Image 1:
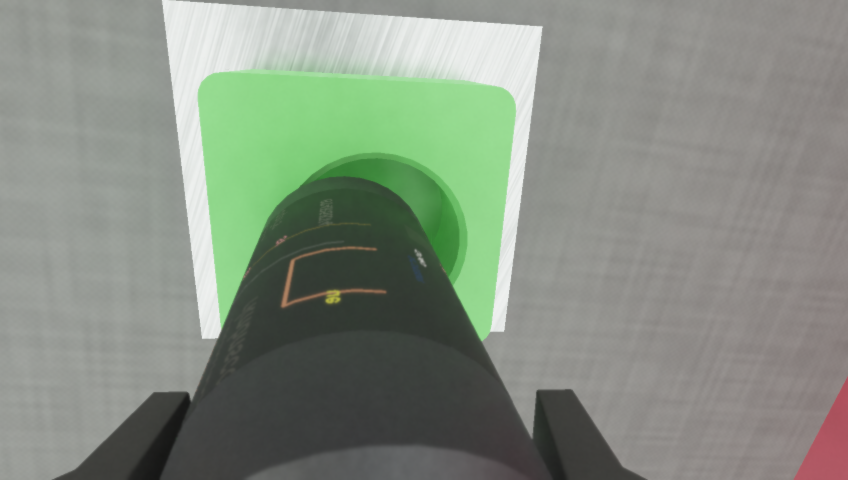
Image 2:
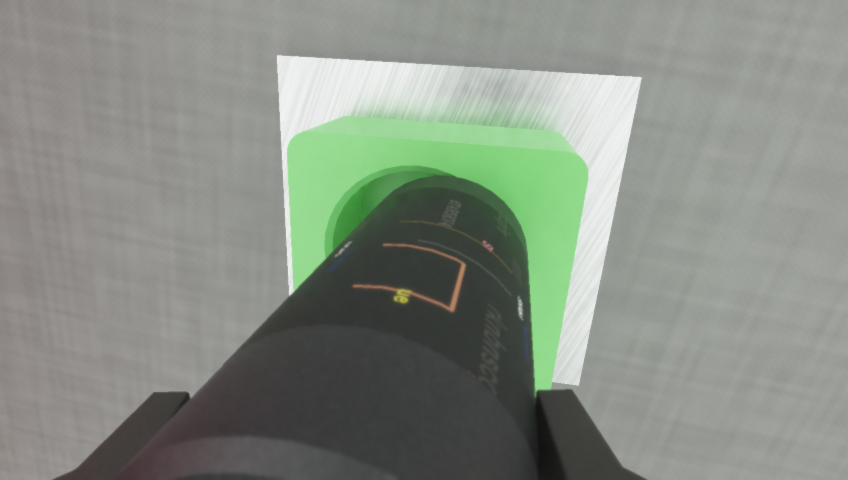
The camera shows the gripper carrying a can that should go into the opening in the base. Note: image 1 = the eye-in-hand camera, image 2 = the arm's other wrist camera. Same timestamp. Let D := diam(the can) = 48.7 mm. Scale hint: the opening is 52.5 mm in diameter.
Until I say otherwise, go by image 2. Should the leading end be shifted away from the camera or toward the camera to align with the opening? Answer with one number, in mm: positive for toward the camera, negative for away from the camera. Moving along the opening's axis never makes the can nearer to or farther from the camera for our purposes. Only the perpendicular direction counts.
-4.6
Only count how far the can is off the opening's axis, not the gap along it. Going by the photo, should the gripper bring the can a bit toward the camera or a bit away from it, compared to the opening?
A bit away from the camera, 4.6 mm.
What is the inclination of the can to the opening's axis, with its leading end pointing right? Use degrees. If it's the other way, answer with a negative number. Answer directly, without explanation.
2.1
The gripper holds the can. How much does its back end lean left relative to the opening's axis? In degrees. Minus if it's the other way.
2.1
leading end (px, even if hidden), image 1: (344, 254)
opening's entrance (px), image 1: (375, 246)
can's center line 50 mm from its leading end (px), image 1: (349, 347)
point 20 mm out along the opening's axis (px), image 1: (378, 273)
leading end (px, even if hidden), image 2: (444, 254)
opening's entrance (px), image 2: (413, 257)
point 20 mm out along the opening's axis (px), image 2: (401, 285)
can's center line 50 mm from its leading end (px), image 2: (410, 345)
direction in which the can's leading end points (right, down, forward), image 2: [0.18, -0.34, 0.92]
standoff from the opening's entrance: 1.0 mm
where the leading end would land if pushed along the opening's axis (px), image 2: (444, 253)
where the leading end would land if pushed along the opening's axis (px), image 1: (344, 253)
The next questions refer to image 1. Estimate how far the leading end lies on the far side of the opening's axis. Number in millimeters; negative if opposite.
2.1
